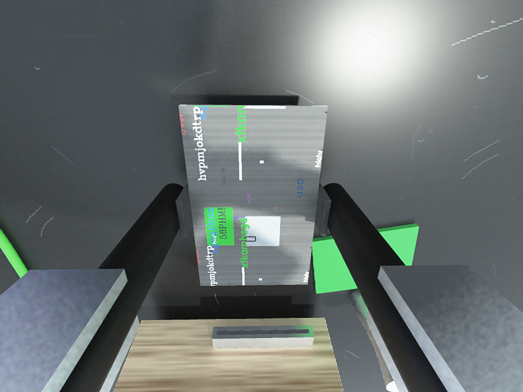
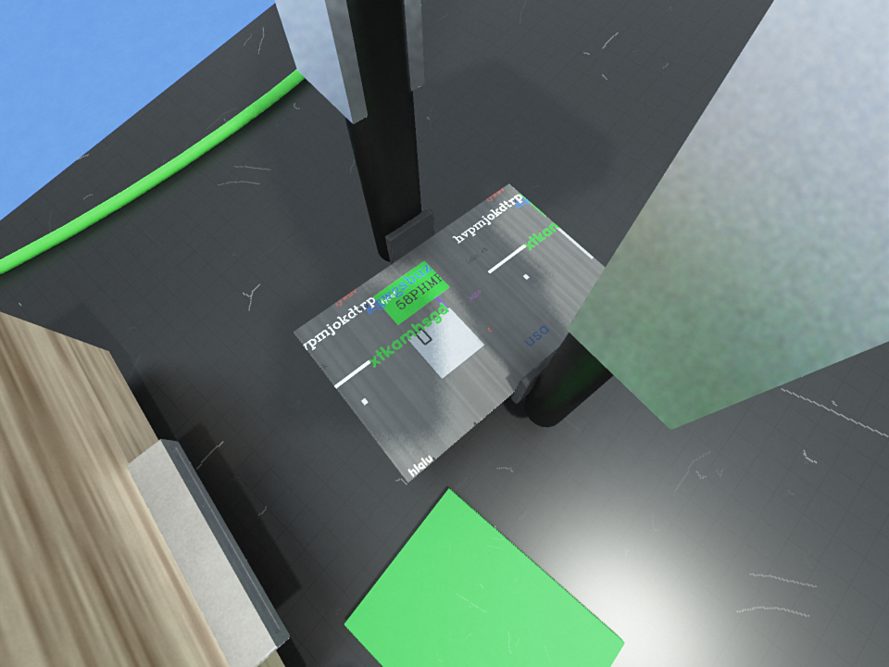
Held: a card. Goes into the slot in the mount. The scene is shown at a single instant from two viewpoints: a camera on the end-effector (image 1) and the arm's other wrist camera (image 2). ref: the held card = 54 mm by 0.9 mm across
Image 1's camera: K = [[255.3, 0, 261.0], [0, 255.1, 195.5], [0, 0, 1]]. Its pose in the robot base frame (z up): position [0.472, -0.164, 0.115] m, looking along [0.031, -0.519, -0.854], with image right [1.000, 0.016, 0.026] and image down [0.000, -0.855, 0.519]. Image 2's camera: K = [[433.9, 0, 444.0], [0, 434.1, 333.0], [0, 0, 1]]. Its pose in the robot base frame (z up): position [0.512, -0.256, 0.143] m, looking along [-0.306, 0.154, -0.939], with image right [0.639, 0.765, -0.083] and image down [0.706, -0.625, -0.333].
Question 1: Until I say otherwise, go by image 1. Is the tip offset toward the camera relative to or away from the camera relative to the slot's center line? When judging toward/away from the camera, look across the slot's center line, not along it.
Toward
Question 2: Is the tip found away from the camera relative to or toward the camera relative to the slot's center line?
Toward
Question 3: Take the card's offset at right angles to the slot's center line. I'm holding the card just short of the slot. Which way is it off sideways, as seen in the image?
Left.
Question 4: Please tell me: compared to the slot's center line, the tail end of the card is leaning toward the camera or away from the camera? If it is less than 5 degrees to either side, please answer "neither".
Away
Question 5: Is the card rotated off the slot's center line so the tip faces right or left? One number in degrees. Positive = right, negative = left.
0
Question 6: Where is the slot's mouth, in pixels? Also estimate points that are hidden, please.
(263, 331)
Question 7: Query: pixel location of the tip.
(254, 284)
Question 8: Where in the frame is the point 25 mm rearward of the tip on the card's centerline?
(254, 243)
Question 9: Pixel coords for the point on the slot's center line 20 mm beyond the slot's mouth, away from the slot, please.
(263, 311)
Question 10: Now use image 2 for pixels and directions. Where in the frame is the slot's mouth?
(221, 532)
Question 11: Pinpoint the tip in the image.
(346, 402)
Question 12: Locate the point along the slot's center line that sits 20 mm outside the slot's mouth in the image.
(285, 479)
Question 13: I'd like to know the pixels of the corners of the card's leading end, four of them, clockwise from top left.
(295, 335), (296, 336), (404, 478), (404, 478)
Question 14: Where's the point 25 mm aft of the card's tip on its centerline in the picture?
(418, 347)
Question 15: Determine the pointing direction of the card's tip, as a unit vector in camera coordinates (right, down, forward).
[-0.77, 0.59, -0.26]
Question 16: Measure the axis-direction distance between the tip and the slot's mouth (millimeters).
44.5
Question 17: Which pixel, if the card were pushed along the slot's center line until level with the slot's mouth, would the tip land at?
(207, 515)
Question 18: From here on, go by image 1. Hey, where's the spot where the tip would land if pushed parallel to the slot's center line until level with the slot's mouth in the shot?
(254, 335)
